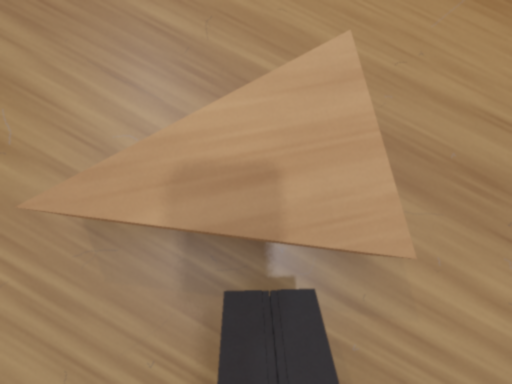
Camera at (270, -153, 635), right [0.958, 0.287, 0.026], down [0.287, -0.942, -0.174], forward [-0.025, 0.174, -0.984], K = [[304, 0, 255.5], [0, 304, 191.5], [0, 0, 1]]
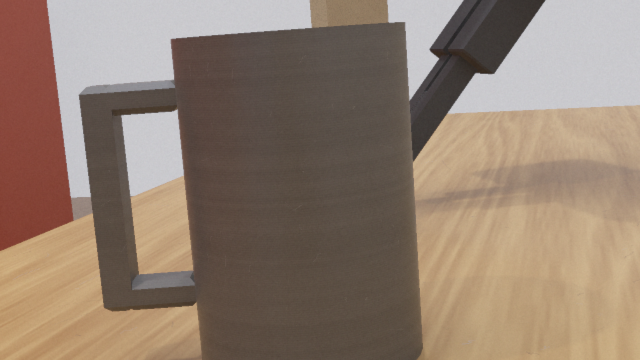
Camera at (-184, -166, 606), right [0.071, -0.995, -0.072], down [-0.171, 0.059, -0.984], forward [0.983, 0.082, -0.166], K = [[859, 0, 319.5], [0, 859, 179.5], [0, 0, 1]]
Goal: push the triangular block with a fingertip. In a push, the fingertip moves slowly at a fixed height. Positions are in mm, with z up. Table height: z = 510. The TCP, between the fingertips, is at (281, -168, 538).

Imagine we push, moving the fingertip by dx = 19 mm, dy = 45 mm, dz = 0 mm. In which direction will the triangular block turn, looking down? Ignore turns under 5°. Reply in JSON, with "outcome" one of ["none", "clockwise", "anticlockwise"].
{"outcome": "anticlockwise"}

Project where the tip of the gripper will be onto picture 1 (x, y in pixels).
(362, 182)

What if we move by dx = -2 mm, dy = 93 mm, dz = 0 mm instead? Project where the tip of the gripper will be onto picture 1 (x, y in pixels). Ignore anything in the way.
(337, 41)

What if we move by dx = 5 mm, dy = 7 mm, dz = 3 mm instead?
(293, 288)

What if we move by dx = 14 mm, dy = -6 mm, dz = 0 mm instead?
(309, 338)
